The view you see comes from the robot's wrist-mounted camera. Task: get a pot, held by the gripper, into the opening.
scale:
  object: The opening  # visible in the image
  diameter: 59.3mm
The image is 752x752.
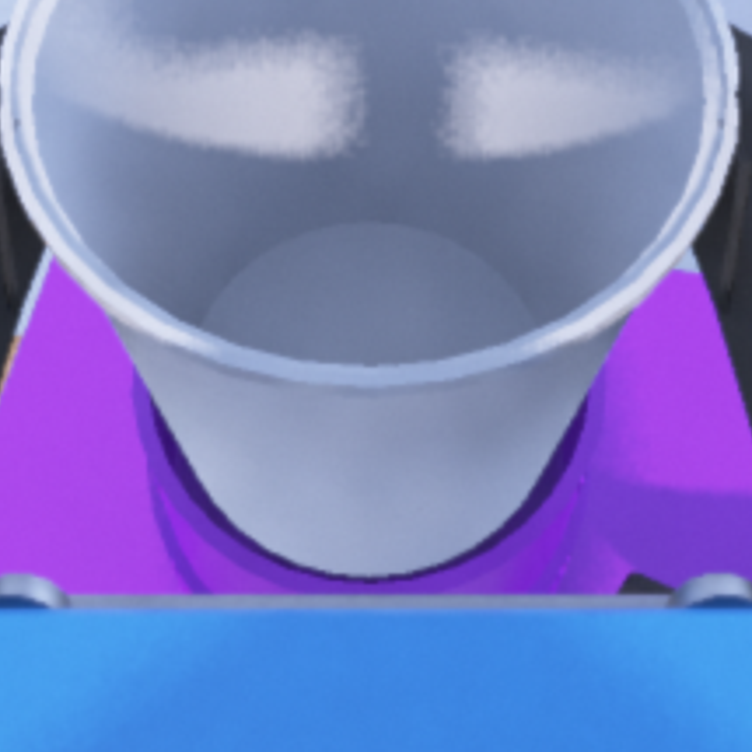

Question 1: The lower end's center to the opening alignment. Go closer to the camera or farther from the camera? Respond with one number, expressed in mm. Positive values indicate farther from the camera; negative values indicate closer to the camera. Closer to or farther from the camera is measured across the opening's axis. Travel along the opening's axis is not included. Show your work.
Lower end at (368, 381), opening at (369, 356)
Gap along the axis ≈ 0.2 mm
Pushed straight in, it lands at (368, 382)
Its miss has a component of 26.3 px closer to the camera
Scale that way ≈ 6.95 px/mm
Offset = 26.3 / 6.95 = 3.8 mm
=> 3.8
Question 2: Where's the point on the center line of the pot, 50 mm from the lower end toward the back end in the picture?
(368, 171)
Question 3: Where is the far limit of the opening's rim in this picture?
(369, 172)
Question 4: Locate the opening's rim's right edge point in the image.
(588, 356)
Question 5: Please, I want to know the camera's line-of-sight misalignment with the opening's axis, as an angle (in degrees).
25 degrees
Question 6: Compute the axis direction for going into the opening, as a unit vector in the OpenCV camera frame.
[0.00, 0.61, 0.79]
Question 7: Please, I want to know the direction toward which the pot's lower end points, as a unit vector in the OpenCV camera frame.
[0.00, 0.61, 0.79]
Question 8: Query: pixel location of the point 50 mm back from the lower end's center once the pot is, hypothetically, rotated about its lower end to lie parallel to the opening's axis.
(368, 172)
